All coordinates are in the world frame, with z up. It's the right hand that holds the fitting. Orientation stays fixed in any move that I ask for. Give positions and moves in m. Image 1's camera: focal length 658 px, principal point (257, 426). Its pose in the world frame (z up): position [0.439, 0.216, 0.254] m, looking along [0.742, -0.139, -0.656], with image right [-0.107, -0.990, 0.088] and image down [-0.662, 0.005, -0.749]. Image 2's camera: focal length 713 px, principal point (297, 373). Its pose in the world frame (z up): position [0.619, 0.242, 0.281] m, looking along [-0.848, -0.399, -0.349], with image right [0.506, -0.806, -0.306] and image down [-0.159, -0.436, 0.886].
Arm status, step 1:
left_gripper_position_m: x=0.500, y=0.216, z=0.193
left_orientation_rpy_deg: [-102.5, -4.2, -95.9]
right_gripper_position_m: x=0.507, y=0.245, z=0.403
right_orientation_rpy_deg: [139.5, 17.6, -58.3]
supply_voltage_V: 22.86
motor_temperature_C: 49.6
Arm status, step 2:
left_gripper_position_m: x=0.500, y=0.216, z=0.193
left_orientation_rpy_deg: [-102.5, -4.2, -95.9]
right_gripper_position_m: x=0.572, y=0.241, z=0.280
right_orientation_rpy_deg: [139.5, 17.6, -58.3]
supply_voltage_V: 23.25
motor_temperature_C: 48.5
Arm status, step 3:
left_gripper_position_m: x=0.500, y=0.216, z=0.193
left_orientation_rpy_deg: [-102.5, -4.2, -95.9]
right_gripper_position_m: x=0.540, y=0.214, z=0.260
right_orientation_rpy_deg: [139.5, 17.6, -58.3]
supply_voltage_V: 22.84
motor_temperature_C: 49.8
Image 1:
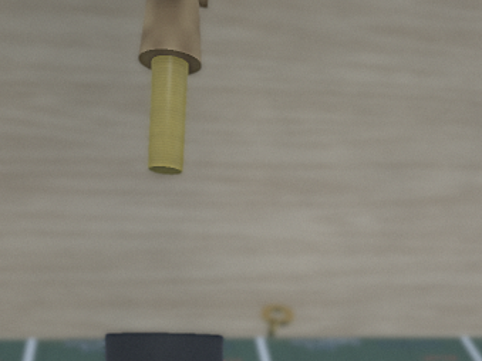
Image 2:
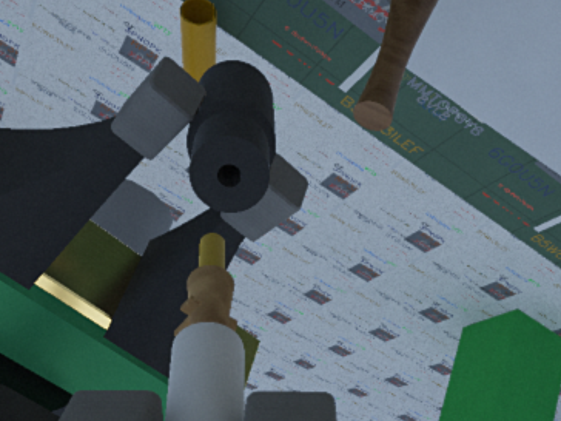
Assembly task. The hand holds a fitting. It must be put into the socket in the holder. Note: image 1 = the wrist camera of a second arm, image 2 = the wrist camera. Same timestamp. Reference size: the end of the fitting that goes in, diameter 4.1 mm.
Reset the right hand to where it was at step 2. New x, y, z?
x=0.572, y=0.241, z=0.280

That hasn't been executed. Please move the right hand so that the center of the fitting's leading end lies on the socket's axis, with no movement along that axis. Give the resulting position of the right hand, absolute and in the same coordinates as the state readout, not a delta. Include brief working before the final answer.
Now at x=0.540, y=0.214, z=0.260
Move by x=0.004, y=0.000, z=-0.003
x: 0.540 + 0.004 = 0.544
y: 0.214 + 0.000 = 0.214
z: 0.260 - 0.003 = 0.257
Final answer: x=0.544, y=0.214, z=0.257

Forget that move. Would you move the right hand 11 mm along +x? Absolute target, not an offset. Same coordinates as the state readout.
x=0.551, y=0.214, z=0.260
